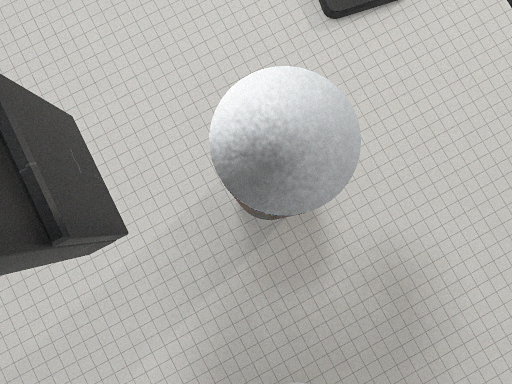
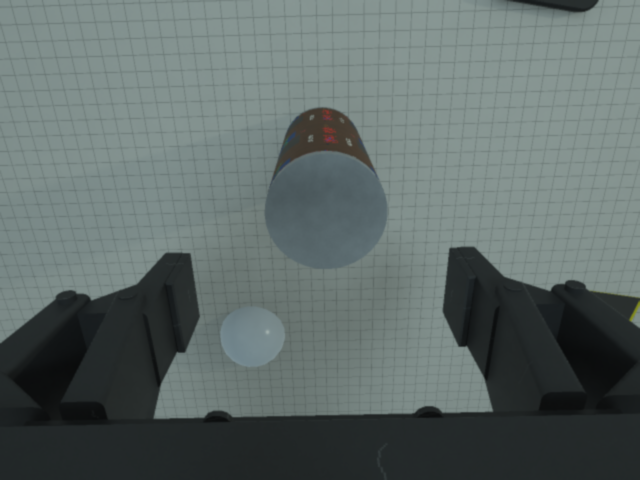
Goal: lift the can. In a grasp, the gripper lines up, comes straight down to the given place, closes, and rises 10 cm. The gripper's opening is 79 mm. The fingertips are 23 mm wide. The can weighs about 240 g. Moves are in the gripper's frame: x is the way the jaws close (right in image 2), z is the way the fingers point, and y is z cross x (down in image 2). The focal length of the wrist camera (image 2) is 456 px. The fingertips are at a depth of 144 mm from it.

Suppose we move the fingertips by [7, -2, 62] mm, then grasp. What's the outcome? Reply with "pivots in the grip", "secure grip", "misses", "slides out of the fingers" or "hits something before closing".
secure grip

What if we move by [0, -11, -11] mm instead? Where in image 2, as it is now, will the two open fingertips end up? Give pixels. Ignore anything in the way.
[181, 268] and [458, 263]

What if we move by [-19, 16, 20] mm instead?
[162, 297] and [374, 292]
